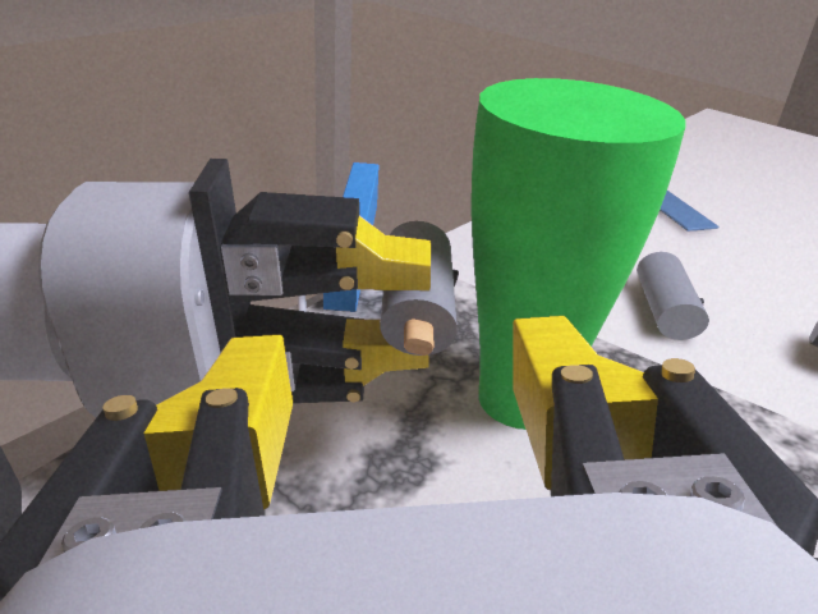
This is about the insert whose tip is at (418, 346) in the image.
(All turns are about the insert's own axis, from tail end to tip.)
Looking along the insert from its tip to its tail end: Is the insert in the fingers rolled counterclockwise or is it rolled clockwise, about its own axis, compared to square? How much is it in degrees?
clockwise, 16°
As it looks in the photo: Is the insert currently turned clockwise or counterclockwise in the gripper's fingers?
clockwise
